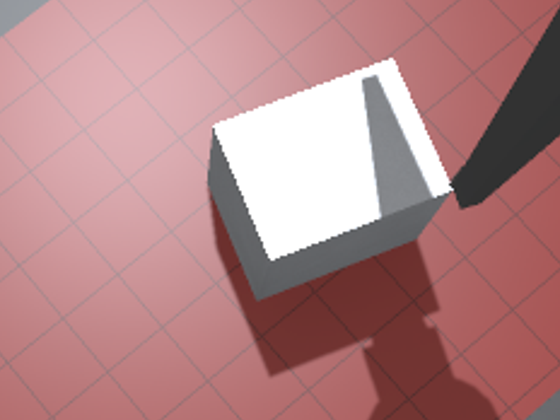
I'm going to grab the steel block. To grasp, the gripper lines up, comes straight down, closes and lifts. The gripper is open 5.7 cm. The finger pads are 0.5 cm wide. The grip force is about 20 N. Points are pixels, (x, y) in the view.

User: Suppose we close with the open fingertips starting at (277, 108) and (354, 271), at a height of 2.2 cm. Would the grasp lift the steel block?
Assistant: Yes.
